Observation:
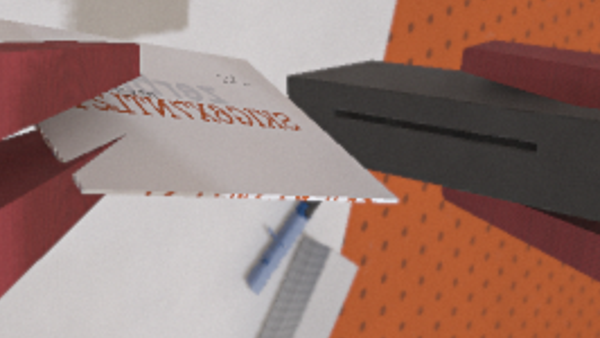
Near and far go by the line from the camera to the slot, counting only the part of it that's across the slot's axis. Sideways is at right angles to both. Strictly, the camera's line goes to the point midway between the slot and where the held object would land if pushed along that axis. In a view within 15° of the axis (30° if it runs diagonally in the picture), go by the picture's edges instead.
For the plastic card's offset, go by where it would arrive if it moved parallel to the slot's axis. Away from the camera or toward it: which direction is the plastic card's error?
Away from the camera.
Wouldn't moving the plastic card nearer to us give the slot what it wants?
Yes
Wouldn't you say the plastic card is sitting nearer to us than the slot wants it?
No
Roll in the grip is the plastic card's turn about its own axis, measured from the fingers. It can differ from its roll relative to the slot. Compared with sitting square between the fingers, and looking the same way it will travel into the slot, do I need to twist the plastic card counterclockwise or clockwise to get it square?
counterclockwise
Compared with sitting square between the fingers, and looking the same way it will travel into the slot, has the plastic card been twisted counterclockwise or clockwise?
clockwise
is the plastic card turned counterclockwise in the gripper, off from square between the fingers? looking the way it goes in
no
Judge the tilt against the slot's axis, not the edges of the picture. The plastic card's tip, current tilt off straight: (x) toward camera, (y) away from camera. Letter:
y
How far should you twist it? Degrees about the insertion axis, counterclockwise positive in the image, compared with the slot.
+28
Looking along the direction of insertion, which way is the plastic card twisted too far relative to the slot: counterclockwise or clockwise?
clockwise
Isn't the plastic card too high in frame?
Yes
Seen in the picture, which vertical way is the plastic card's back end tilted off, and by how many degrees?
Up, 12°
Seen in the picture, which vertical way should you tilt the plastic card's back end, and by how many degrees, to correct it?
Down, 12°
